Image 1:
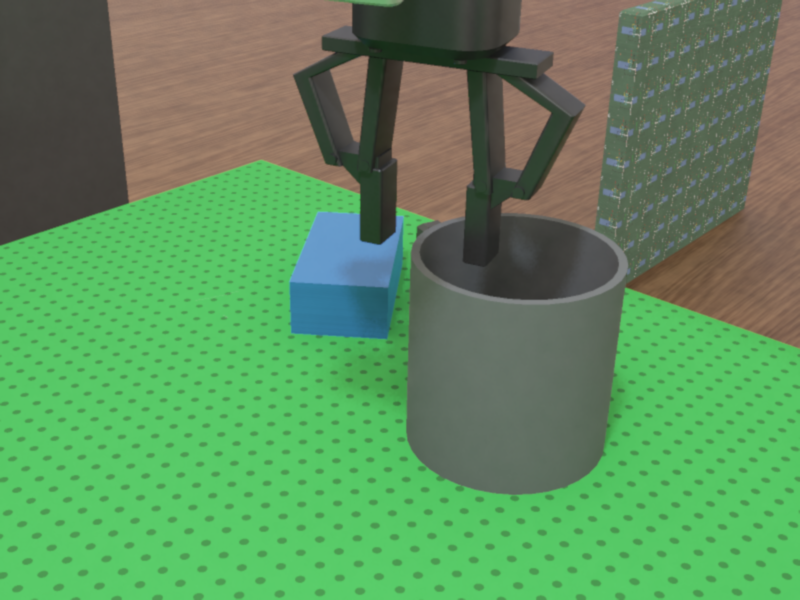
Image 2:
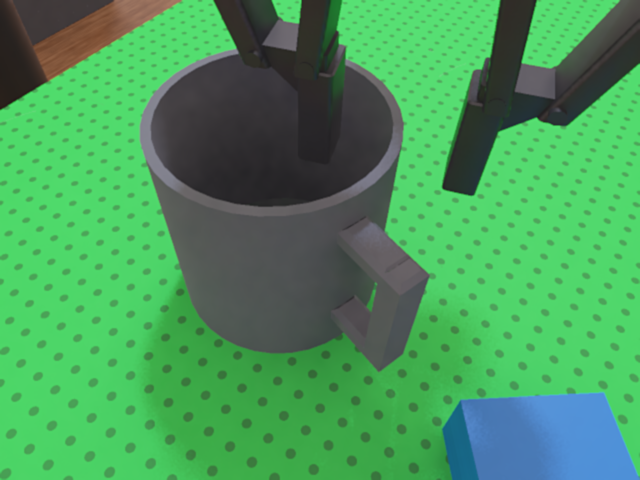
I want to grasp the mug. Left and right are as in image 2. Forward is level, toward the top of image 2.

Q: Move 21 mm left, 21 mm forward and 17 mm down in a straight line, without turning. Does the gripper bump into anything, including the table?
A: Yes.
